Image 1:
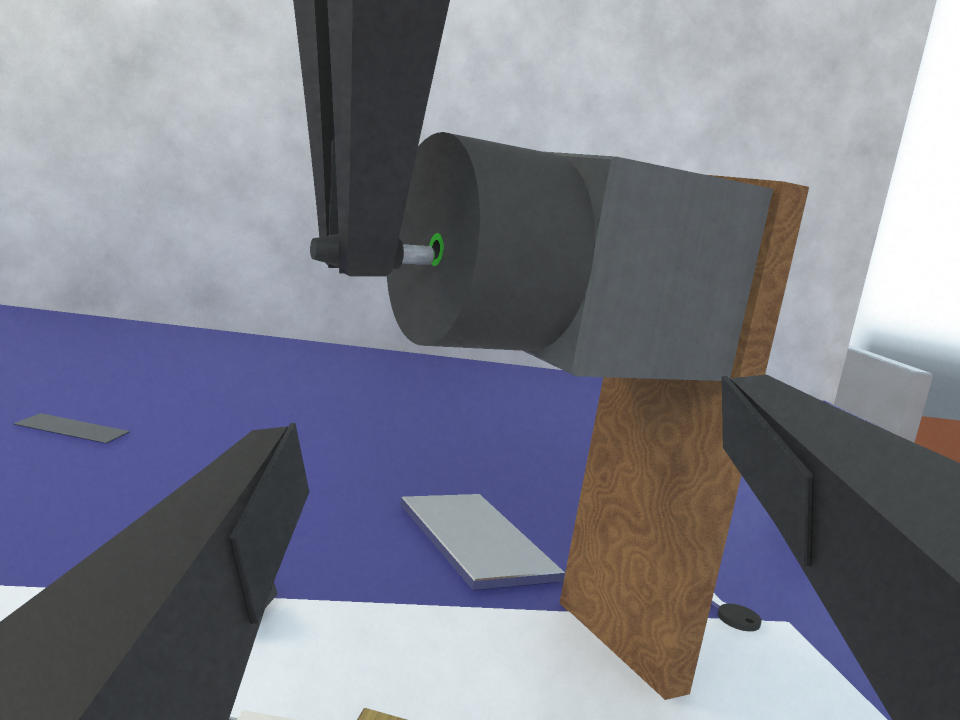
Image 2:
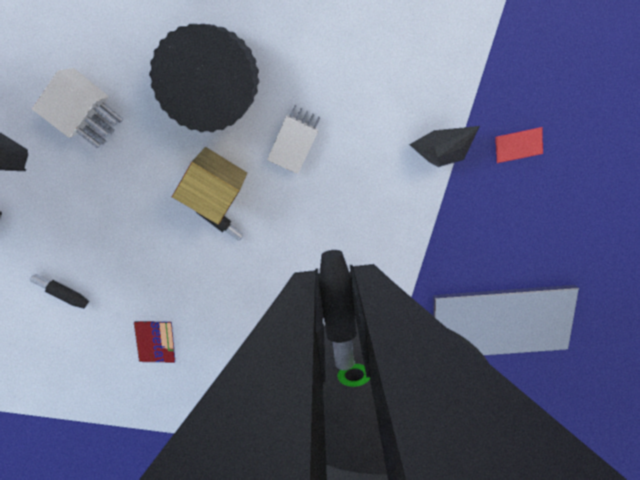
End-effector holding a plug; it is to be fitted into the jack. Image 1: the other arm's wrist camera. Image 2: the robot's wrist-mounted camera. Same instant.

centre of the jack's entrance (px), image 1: (435, 249)
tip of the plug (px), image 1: (432, 255)
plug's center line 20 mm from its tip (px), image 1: (367, 251)
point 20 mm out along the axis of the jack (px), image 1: (372, 242)
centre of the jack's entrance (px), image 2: (354, 374)
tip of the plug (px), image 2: (345, 366)
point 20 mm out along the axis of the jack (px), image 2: (348, 316)
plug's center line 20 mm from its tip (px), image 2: (338, 306)
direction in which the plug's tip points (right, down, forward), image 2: [0.12, 0.93, 0.36]
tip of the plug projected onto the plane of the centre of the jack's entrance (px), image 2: (345, 371)
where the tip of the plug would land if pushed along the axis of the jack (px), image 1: (438, 256)
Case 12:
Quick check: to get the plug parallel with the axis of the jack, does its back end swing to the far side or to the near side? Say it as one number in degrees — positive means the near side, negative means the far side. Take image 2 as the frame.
2.7
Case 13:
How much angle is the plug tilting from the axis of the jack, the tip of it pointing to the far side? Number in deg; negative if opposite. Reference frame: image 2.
-2.7
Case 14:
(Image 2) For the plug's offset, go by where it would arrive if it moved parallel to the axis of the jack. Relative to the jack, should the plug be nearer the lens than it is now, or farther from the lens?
Nearer
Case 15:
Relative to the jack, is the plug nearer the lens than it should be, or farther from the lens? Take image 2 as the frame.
Farther
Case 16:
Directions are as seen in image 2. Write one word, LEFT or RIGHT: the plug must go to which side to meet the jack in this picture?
RIGHT
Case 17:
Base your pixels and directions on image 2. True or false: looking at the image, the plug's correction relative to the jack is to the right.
True
